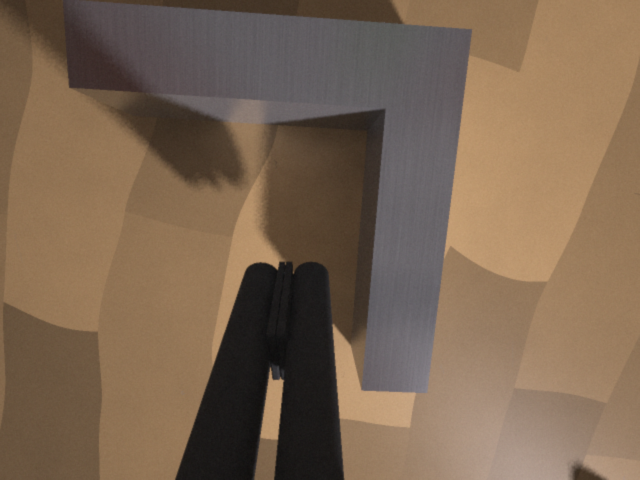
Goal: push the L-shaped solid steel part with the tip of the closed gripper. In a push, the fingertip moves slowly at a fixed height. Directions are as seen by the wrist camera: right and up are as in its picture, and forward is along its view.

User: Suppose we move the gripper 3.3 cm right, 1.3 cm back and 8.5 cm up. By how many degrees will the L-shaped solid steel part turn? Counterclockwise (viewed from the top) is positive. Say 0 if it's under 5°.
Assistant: 0
